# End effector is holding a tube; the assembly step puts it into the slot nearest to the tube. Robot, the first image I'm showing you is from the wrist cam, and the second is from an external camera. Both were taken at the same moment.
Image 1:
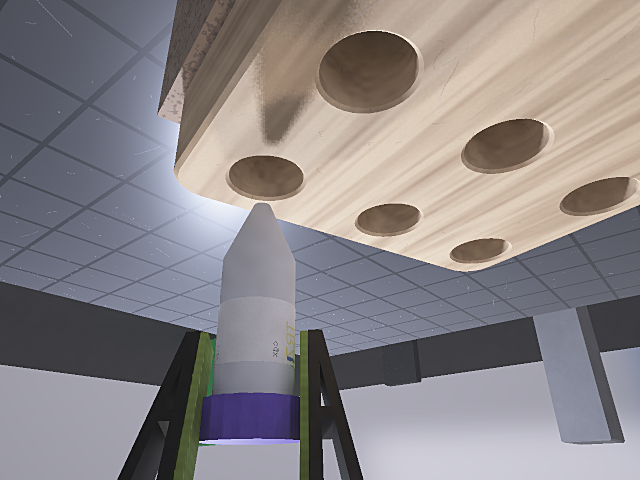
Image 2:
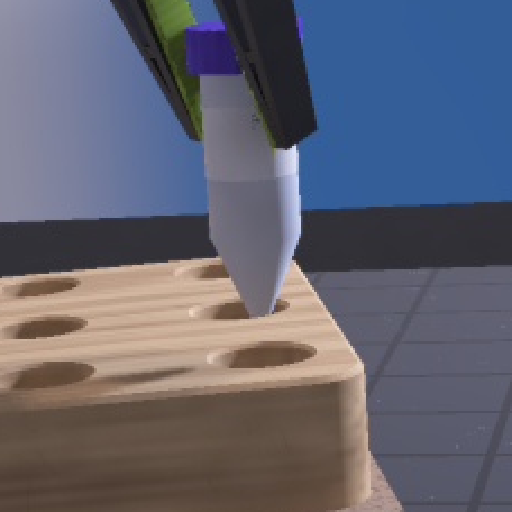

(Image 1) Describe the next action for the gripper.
It's lined up and straight, so guide it straight in.
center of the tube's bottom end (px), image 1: (262, 206)
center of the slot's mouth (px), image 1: (266, 179)
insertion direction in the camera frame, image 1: [-0.02, -0.89, 0.45]
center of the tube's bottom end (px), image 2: (260, 313)
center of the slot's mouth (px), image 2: (261, 354)
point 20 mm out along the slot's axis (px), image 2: (255, 262)
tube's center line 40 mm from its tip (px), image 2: (248, 125)
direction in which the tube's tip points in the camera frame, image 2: [0.09, 0.96, 0.25]
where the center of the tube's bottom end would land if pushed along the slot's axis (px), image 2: (263, 355)
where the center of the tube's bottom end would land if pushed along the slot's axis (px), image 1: (263, 179)
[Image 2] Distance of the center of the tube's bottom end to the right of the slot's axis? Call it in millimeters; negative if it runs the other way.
0.4
